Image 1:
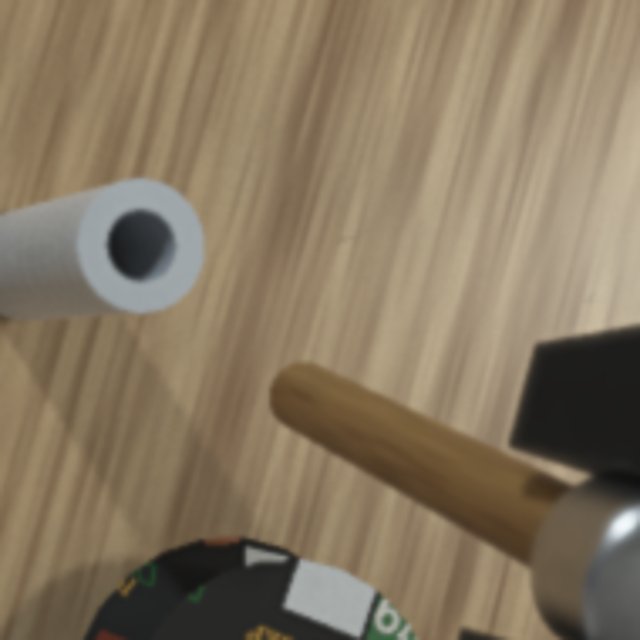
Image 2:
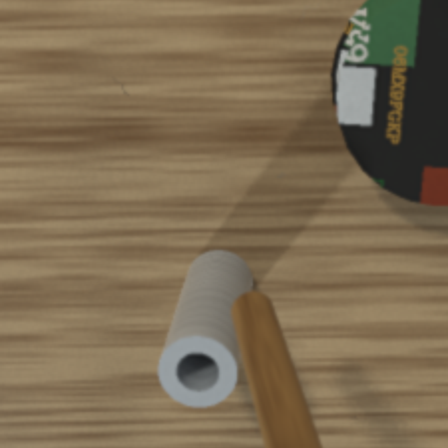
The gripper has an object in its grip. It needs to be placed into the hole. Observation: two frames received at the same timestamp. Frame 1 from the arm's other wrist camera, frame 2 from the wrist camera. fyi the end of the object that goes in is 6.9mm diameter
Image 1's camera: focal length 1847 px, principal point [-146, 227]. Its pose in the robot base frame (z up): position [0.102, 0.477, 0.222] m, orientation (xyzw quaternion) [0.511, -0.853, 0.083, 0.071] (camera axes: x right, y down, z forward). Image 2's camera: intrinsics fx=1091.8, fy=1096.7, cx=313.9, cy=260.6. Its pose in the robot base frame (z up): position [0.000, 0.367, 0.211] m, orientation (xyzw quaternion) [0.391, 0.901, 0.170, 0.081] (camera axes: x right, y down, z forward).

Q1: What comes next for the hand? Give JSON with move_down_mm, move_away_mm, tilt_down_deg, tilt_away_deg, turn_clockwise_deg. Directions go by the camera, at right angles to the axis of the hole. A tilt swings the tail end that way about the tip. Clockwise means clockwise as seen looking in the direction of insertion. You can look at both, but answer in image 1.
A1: {"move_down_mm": -16.0, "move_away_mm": -11.6, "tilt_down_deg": -10, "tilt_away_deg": 4, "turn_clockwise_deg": 0}
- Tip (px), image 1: [302, 395]
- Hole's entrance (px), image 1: [141, 245]
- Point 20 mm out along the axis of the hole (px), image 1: [218, 232]
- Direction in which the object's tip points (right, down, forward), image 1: [-0.14, -0.11, 0.98]
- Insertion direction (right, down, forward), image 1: [-0.21, 0.07, 0.98]
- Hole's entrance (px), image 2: [197, 372]
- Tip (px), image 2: [252, 311]
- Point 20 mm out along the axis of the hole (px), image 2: [183, 431]
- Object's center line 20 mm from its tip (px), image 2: [269, 368]
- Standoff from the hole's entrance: 10.9 mm
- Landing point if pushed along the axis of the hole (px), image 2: [256, 284]
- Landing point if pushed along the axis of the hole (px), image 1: [256, 393]
